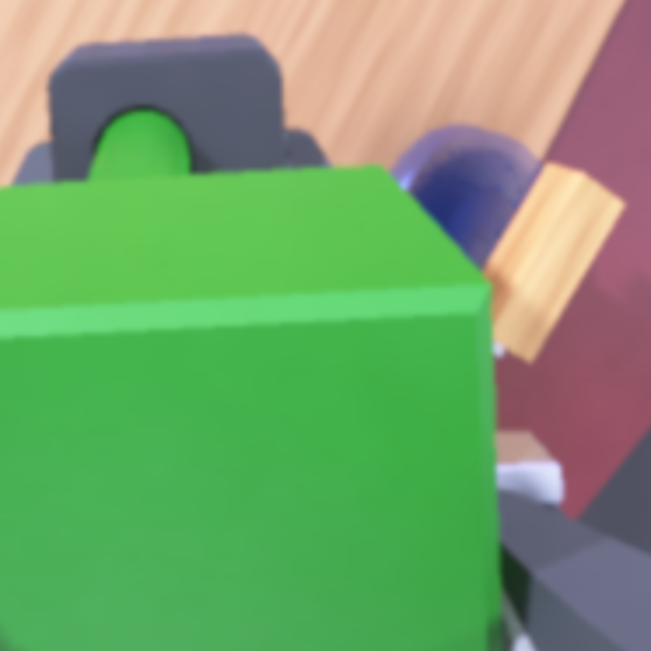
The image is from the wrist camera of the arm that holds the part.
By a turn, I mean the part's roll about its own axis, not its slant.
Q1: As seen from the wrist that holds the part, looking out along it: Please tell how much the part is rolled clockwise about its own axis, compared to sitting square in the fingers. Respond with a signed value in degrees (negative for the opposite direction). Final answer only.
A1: -9
